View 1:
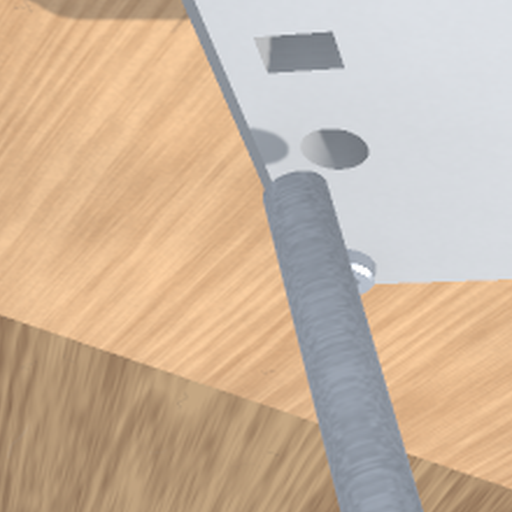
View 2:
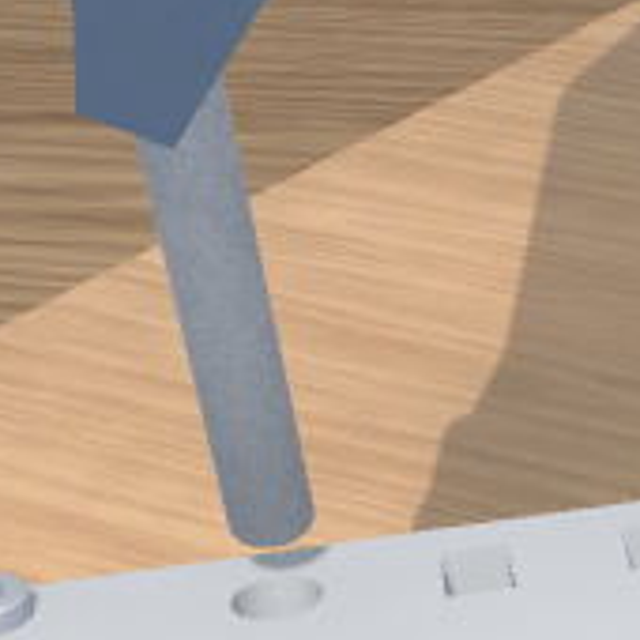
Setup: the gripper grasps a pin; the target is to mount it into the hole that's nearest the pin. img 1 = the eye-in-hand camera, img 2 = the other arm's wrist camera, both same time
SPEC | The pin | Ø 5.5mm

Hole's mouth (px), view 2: (277, 597)
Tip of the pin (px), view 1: (295, 192)
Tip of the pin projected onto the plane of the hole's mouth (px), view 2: (281, 576)
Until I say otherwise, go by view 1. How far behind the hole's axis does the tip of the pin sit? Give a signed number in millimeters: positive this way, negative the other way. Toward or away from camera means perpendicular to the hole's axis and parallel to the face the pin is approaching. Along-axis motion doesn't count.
0.5
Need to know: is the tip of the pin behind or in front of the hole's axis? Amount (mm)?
0.5 mm behind
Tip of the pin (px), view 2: (271, 517)
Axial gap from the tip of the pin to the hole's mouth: 4.4 mm
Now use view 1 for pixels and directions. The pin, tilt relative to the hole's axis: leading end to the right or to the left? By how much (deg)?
19° left
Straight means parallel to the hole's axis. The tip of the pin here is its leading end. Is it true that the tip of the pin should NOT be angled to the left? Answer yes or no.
yes
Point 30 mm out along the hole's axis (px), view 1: (295, 497)
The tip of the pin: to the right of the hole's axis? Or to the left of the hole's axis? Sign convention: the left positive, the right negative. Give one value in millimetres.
2.8
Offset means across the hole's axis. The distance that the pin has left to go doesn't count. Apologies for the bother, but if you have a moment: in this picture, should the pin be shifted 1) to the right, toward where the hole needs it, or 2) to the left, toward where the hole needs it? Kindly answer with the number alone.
1
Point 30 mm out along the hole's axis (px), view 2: (204, 163)
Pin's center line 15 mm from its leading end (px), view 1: (337, 349)
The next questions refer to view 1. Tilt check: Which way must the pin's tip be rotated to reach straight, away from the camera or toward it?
The tip must be rotated 4° toward the camera.
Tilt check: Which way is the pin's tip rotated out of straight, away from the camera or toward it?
The tip is rotated 4° away from the camera.
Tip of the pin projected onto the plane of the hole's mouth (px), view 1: (300, 148)
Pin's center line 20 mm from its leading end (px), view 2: (219, 288)
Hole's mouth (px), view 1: (334, 149)
